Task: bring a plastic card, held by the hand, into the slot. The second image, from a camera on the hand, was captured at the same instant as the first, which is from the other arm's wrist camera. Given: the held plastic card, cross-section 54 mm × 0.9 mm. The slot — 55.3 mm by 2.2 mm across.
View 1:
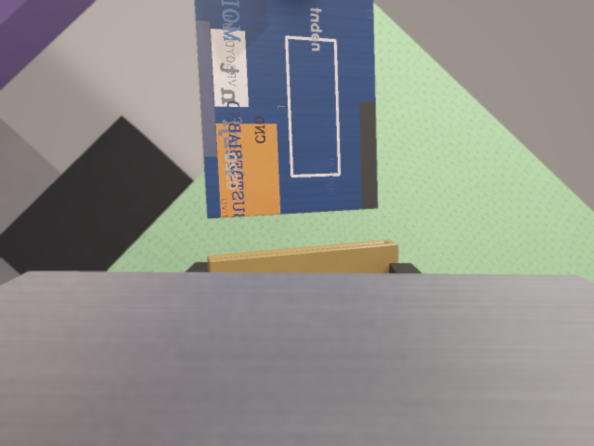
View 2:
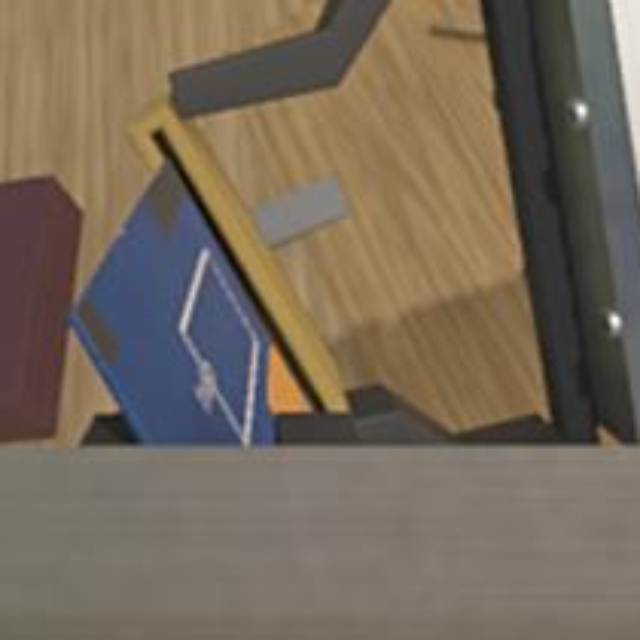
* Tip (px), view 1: (297, 213)

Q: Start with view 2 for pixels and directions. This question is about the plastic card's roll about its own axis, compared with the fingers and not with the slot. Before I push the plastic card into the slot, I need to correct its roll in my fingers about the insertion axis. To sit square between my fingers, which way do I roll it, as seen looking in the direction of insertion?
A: Clockwise
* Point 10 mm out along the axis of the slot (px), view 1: (306, 217)
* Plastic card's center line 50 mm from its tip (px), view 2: (237, 429)

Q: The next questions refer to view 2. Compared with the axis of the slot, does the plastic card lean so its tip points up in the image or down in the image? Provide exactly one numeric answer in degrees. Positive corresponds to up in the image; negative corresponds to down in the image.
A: 2

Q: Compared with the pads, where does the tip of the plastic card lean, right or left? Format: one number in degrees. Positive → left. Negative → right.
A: -3

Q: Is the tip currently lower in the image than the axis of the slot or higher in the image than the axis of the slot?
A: Lower

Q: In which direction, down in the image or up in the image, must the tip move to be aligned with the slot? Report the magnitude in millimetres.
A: Up, 2.6 mm
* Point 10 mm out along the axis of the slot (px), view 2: (242, 294)
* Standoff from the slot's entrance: 11.4 mm
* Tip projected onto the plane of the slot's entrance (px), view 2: (250, 295)

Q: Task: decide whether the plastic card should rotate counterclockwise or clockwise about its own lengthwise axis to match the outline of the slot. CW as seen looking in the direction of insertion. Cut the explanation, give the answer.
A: Counterclockwise
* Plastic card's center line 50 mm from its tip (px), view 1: (291, 44)
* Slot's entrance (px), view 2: (241, 280)

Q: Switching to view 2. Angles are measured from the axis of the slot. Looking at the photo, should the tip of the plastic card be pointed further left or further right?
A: It should be pointed further left.
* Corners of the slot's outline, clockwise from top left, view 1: (217, 256), (383, 241), (387, 242), (218, 257)
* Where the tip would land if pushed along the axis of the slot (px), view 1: (298, 249)
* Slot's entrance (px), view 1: (307, 248)
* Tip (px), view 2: (251, 312)
